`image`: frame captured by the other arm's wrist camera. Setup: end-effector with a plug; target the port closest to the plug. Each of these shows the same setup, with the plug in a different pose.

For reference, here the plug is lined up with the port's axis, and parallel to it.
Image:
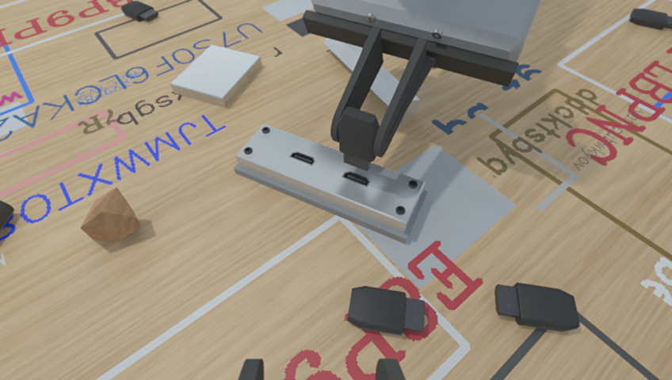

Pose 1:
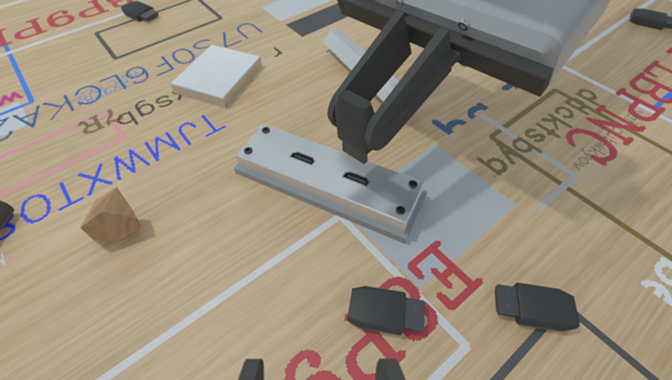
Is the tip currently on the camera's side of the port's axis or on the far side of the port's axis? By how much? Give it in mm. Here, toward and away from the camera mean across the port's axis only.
4 mm to the camera's side
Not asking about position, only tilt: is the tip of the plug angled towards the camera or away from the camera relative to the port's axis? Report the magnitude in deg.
1° towards
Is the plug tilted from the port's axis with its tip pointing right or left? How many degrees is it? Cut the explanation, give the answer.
3° right
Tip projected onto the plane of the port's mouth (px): (354, 184)

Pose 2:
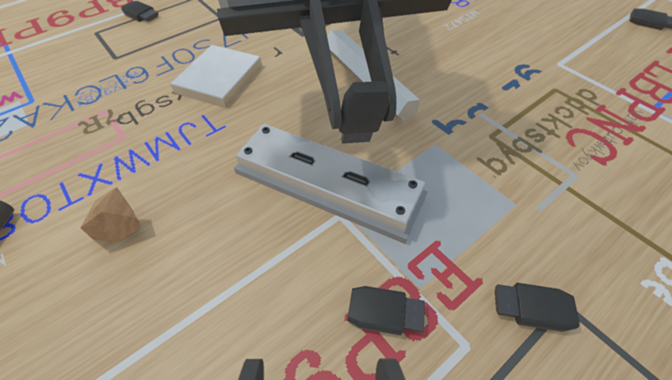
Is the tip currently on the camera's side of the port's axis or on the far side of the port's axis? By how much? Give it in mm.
1 mm to the camera's side
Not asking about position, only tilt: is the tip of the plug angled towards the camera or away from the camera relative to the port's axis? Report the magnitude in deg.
6° away
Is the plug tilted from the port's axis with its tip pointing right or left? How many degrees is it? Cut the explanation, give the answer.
9° left
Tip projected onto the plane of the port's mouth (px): (353, 179)
